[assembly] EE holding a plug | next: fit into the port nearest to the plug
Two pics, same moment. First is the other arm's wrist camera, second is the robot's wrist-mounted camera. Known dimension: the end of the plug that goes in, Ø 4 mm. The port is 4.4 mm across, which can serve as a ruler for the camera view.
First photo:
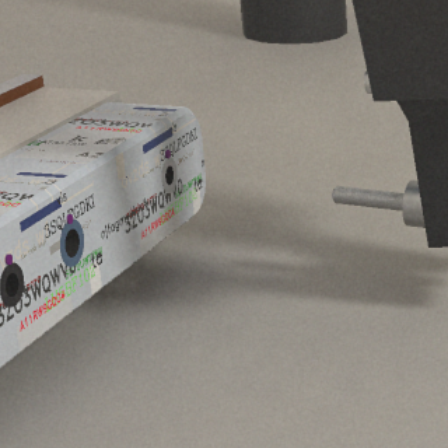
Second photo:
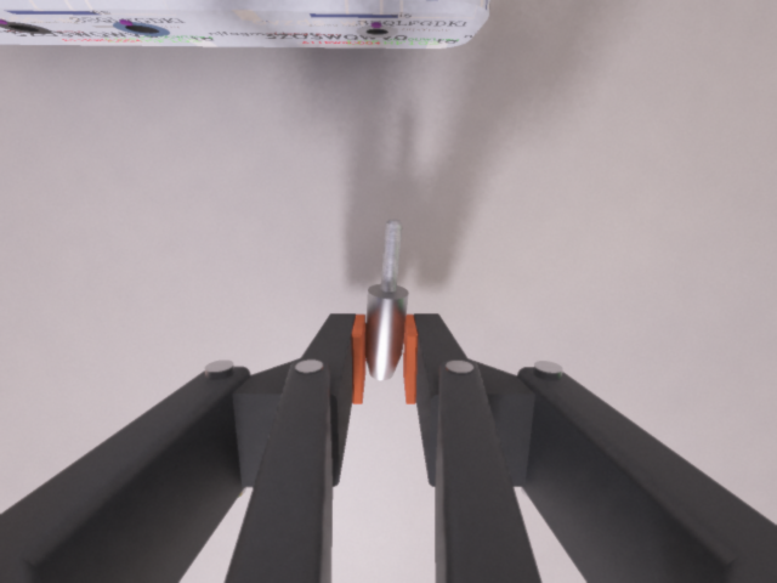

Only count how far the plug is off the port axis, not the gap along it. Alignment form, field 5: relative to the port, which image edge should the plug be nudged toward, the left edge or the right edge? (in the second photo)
Left edge

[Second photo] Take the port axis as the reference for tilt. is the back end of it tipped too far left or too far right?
left

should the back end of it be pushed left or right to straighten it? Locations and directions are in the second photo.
right

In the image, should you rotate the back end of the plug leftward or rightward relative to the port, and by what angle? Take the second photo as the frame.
Rightward, 4°

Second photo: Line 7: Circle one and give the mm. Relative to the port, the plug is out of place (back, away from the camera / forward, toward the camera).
Back, away from the camera, 3.2 mm

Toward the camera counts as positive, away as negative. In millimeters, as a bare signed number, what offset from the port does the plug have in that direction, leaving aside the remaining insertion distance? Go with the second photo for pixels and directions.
-3.2

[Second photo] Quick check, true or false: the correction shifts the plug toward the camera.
True
